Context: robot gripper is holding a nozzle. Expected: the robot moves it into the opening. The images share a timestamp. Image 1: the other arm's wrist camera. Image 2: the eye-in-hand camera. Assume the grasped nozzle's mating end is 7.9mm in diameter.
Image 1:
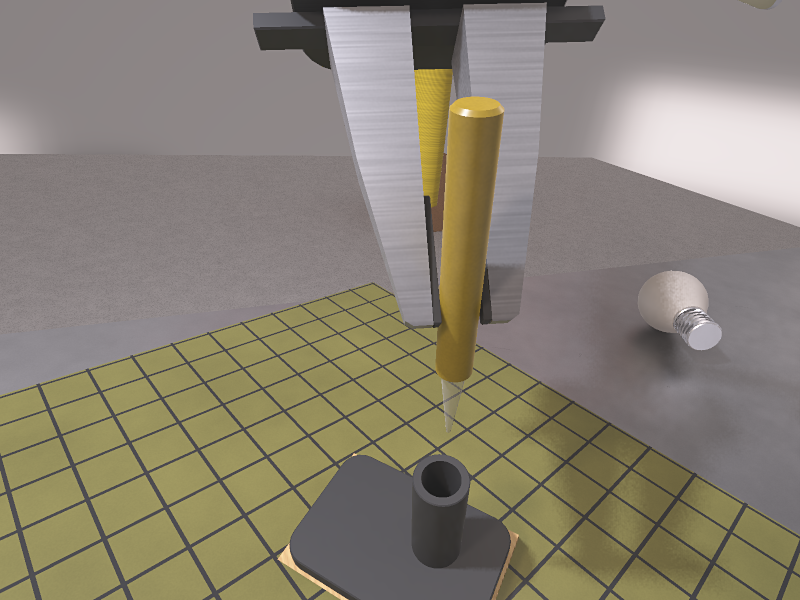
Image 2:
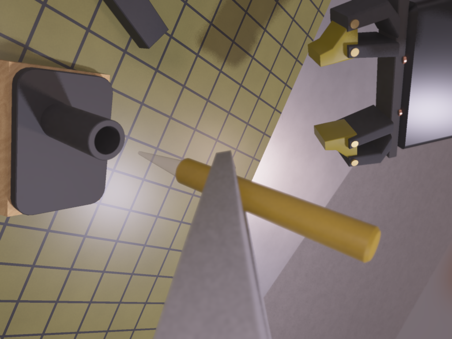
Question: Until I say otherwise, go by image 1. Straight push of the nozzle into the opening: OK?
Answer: Yes. It's lined up and straight, so guide it straight in.
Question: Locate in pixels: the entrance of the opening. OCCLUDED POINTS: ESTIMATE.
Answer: (441, 478)
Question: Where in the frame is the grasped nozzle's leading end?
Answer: (448, 430)
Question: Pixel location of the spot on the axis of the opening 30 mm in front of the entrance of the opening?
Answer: (445, 428)
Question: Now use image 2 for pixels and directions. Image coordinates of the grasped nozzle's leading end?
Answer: (139, 152)
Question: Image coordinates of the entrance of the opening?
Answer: (107, 140)
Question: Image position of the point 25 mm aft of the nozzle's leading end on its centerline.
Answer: (176, 167)
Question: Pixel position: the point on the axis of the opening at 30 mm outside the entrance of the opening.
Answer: (145, 155)
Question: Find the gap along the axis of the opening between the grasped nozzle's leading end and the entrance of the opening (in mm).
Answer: 27.4
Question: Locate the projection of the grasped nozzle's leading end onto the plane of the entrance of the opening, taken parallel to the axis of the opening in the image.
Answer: (105, 139)
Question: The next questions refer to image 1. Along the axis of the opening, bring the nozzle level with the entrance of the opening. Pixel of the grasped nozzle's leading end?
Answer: (444, 476)
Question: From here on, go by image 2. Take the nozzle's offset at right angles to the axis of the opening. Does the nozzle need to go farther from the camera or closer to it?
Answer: Farther from the camera, by 1.5 mm.
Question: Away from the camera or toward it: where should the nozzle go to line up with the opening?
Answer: Away from it
